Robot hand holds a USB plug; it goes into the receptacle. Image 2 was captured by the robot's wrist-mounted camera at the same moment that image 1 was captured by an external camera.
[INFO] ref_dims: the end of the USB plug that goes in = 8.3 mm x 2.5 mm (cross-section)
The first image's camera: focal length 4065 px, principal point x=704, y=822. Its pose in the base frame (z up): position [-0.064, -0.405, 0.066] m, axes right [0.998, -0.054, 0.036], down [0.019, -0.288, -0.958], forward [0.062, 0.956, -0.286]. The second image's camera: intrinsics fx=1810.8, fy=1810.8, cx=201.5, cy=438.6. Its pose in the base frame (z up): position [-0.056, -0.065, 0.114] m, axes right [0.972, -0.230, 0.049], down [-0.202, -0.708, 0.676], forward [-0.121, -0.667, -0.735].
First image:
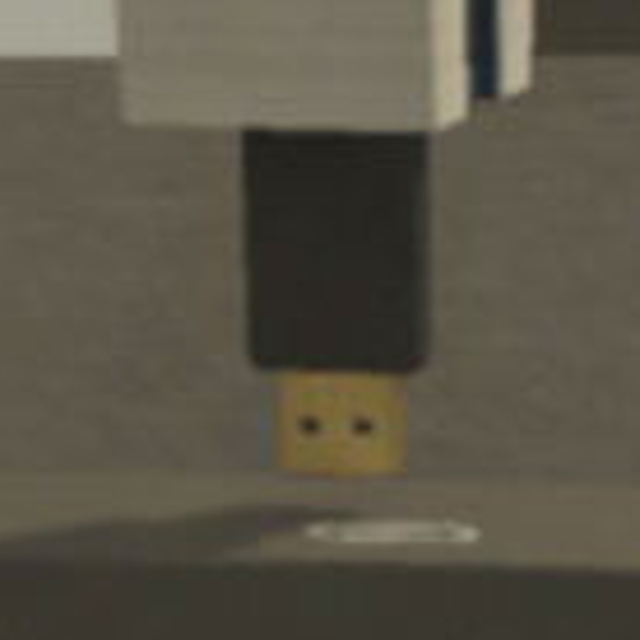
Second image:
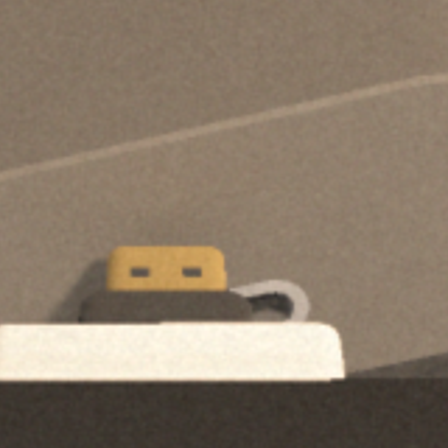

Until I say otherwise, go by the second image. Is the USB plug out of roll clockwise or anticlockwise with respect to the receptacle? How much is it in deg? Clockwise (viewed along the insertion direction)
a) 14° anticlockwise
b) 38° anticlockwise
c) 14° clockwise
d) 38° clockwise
c

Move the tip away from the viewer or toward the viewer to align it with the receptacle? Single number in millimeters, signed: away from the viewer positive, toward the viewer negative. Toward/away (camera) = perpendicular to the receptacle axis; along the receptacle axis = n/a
7.5
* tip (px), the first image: x=342, y=473
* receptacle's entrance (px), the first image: x=391, y=533
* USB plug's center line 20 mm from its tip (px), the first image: x=335, y=165
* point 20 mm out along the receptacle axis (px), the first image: x=396, y=218
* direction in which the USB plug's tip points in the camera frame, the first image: [0.00, 0.96, 0.27]
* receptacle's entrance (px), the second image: x=235, y=316
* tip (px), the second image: x=166, y=258
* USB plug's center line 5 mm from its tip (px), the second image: x=165, y=301
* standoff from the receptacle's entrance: 2.1 mm
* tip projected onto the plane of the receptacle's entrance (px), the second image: x=165, y=241
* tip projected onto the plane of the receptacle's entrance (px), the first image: x=342, y=504

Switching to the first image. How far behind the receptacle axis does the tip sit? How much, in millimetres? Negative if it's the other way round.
8.2

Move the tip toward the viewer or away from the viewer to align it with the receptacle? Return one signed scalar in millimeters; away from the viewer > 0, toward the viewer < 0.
-8.2
